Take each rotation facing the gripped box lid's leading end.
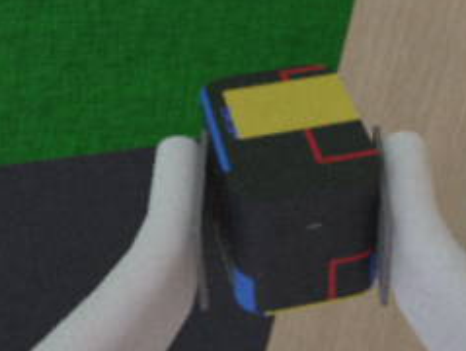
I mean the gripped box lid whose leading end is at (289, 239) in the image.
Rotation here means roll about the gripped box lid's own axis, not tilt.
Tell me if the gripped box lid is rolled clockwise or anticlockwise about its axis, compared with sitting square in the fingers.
Clockwise
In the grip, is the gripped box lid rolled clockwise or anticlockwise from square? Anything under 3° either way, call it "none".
Clockwise
